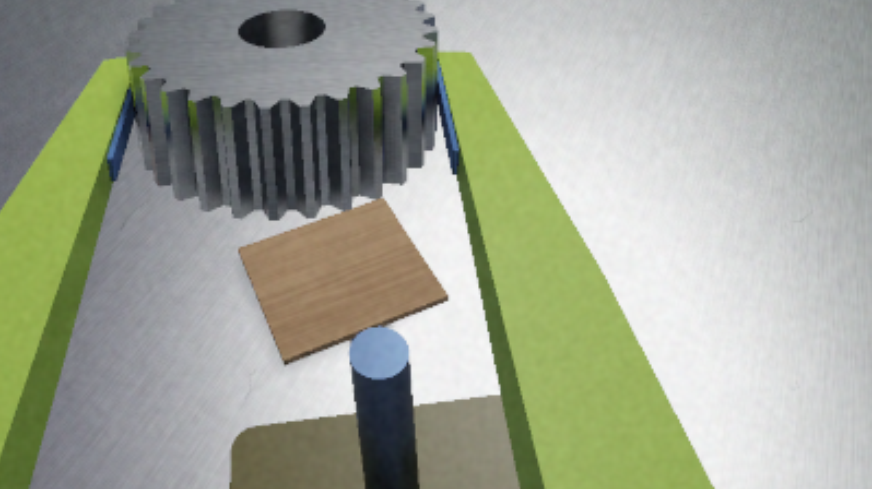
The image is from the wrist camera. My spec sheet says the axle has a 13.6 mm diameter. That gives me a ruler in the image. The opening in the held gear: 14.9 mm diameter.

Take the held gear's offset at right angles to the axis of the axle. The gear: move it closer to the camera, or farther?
Farther
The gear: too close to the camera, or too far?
Too close
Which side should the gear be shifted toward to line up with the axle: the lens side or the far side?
the far side
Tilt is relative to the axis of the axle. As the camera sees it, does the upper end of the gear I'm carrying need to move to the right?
No
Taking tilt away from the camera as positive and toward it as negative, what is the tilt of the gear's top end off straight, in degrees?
+6.1°
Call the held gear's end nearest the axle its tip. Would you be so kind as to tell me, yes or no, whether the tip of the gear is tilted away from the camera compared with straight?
No
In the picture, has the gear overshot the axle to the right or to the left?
It has overshot to the left.
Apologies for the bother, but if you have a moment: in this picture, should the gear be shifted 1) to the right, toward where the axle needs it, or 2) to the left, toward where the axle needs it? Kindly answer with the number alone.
1
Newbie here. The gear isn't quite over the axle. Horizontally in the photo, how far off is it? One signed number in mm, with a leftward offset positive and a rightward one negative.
+12.5 mm
